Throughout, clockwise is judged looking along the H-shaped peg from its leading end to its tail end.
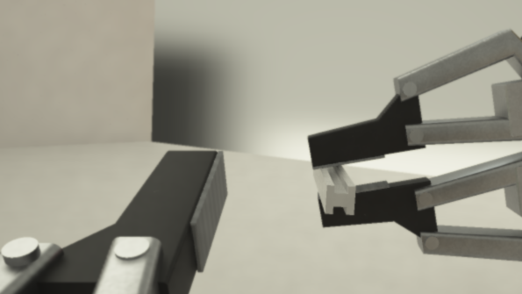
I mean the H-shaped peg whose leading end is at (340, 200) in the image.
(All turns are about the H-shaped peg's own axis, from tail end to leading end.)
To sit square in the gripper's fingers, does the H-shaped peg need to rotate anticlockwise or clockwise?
Anticlockwise
